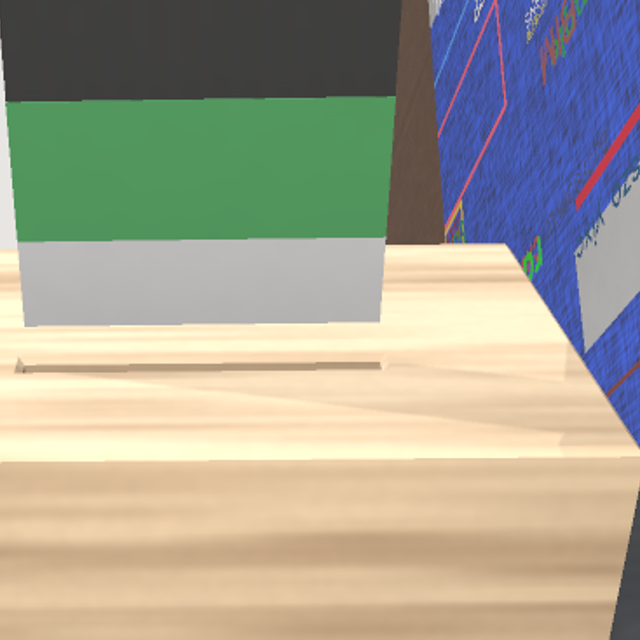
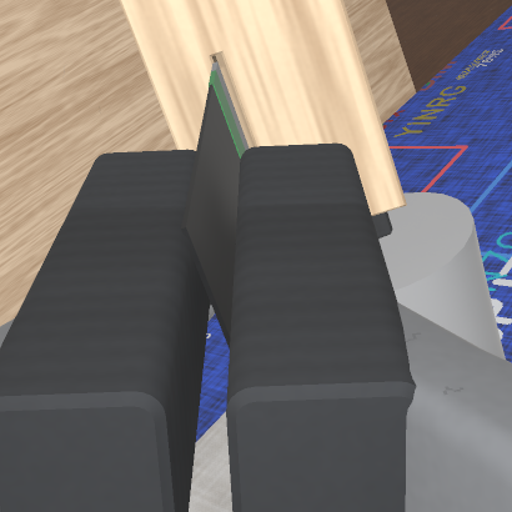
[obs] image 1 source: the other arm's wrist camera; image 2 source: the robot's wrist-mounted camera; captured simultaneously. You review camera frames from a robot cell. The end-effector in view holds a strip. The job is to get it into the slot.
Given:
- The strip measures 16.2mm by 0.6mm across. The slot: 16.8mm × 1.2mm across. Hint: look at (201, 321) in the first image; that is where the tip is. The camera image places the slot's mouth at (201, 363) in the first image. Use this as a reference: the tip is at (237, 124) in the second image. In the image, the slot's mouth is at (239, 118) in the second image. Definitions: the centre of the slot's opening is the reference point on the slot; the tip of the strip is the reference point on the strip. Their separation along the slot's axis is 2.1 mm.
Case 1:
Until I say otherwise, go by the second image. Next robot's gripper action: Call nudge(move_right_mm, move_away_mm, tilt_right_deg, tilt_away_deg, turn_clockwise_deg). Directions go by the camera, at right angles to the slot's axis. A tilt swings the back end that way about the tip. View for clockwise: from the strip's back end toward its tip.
nudge(0.2, -0.1, 0, 0, 0)
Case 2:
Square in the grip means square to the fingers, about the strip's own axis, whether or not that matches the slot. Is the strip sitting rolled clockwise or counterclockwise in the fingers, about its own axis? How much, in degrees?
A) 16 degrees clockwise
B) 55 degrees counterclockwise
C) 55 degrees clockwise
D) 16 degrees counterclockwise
D
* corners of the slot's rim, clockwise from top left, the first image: (24, 359), (380, 355), (383, 366), (21, 370)
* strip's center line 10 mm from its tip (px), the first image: (200, 98)
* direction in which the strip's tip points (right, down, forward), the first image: [0.02, 0.86, 0.51]
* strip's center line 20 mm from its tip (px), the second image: (233, 185)
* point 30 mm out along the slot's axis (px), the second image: (233, 217)
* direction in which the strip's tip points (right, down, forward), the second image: [0.00, -0.32, 0.95]
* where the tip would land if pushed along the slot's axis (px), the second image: (238, 119)
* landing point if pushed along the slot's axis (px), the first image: (202, 364)
